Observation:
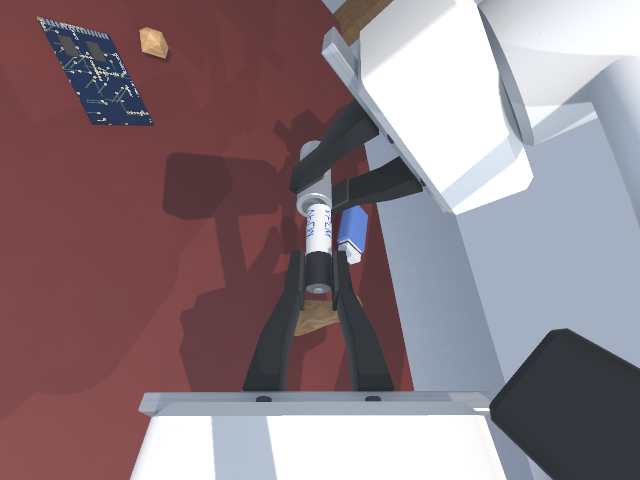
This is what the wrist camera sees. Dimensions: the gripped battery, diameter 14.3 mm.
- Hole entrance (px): [314, 207]
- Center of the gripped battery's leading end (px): [319, 210]
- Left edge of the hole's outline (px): [301, 206]
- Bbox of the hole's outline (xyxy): [301, 197, 326, 215]
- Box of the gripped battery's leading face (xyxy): [307, 203, 330, 217]
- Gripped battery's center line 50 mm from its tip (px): [318, 289]
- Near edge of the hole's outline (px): [314, 197]
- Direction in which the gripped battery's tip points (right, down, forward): [0.01, -0.85, 0.52]
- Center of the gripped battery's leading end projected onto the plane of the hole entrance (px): [319, 201]
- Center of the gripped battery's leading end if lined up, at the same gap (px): [314, 216]

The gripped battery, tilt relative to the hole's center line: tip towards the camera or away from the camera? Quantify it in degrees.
Towards, 6°

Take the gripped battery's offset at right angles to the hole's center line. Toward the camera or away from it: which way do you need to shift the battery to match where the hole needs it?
Away

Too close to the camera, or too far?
Too close.
